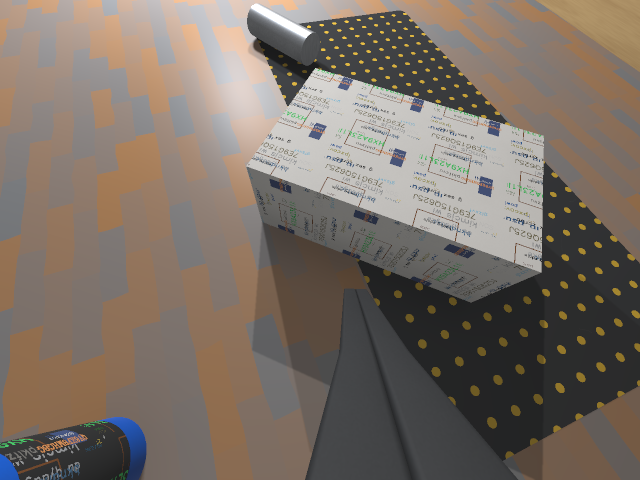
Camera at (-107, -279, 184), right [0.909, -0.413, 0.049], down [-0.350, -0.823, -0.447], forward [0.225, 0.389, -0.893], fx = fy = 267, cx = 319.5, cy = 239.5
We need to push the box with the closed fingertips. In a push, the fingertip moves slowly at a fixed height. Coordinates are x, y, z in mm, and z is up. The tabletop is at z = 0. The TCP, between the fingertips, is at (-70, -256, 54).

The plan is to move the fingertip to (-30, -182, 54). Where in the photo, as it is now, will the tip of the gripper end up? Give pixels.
(356, 164)

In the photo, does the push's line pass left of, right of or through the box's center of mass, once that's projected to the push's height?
Left of it

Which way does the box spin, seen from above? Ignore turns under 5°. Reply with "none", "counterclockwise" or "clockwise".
clockwise
